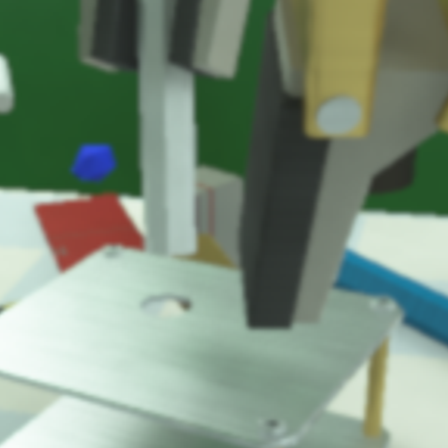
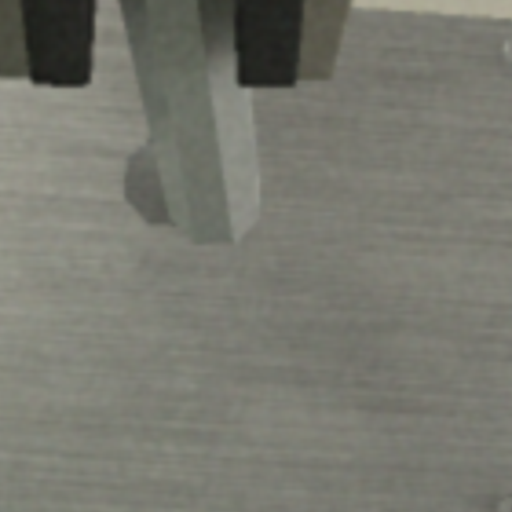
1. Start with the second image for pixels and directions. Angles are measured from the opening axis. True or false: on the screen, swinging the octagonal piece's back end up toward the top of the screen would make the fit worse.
True
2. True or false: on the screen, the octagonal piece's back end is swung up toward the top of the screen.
True
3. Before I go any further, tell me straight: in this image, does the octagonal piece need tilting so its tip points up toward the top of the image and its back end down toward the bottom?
Yes
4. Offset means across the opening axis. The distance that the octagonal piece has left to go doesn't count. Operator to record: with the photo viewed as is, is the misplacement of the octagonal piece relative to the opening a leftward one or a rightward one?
Rightward
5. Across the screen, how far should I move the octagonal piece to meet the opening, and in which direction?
6 mm to the left
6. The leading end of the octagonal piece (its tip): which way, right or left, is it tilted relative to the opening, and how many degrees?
Right, 6°
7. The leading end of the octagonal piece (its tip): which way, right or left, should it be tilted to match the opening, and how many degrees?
Left, 6°
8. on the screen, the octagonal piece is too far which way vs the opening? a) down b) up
a
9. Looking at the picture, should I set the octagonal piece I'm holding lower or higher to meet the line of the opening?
higher
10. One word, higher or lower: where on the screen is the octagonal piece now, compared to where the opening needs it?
lower
